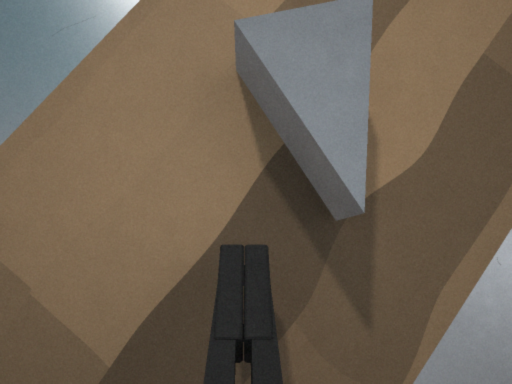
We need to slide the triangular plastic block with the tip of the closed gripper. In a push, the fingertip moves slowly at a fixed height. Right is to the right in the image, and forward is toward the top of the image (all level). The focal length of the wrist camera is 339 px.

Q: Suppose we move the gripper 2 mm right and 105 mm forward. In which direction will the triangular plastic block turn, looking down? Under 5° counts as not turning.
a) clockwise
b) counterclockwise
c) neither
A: a

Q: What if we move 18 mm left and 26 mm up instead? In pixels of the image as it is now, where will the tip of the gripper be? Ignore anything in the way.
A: [188, 261]
